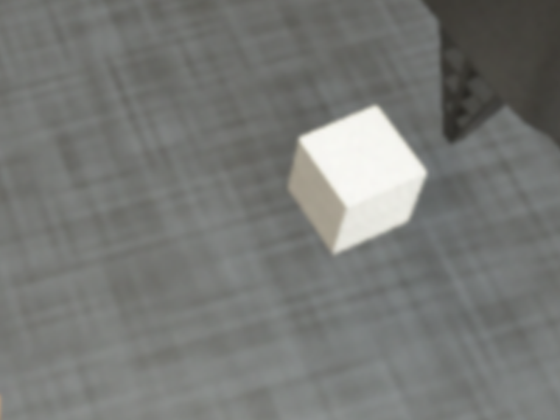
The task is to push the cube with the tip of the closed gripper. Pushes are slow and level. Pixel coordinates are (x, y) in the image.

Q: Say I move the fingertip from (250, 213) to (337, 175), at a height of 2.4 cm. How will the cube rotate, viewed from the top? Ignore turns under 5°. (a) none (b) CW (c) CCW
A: a
